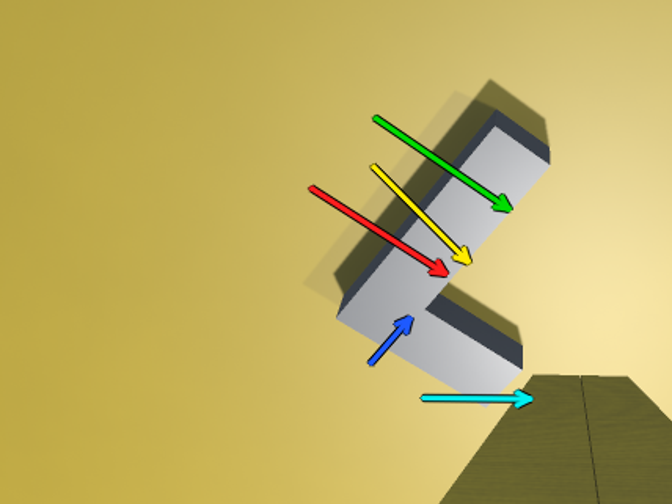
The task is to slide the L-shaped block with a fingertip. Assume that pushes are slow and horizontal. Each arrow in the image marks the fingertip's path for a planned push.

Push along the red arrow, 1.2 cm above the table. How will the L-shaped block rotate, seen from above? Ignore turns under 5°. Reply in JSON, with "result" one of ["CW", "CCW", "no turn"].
{"result": "no turn"}
